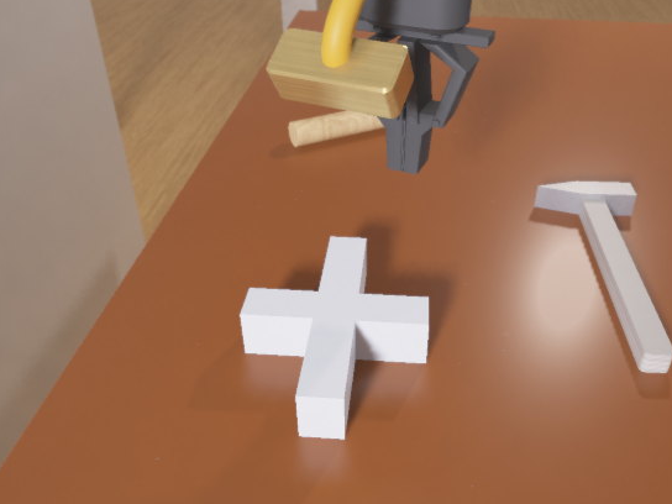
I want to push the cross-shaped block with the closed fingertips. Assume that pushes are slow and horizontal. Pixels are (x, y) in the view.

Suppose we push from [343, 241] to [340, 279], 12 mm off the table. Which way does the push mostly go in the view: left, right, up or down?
down

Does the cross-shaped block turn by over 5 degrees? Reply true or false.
false
